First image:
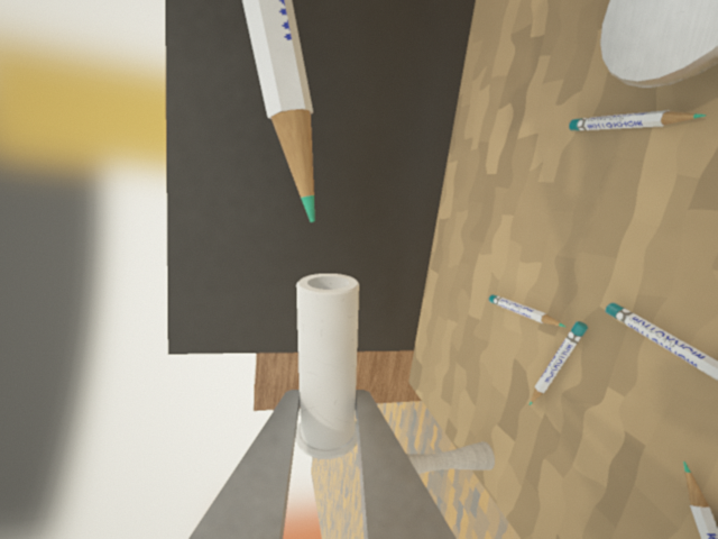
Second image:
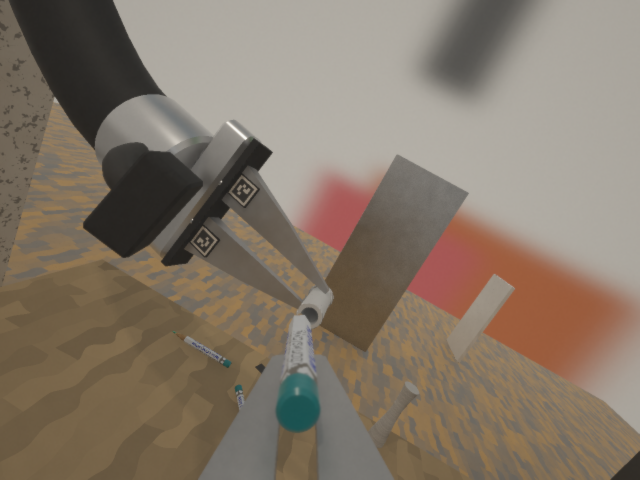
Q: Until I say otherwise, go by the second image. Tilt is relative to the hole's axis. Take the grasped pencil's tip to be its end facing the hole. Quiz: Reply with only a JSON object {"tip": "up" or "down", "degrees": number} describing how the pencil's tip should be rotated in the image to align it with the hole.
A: {"tip": "up", "degrees": 5}
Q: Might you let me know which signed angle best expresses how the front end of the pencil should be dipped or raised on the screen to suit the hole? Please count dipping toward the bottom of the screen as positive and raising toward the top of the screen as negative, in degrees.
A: -5°
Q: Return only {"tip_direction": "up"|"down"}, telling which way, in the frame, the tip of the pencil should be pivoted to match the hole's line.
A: {"tip_direction": "up"}
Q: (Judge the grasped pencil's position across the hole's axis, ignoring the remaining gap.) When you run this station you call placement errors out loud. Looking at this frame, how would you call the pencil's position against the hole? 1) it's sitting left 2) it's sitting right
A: 1
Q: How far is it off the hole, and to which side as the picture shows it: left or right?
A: 2 mm to the left
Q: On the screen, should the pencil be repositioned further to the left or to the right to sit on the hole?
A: It should be repositioned further to the right.
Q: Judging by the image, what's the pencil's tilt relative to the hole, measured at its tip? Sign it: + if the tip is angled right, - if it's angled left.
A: -12°
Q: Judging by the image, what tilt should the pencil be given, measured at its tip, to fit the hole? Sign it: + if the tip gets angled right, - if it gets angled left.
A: 12°
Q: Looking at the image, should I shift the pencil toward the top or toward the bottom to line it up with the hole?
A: Shift it toward the bottom of the image.
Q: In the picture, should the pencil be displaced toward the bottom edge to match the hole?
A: Yes
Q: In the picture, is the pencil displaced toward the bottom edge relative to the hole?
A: No
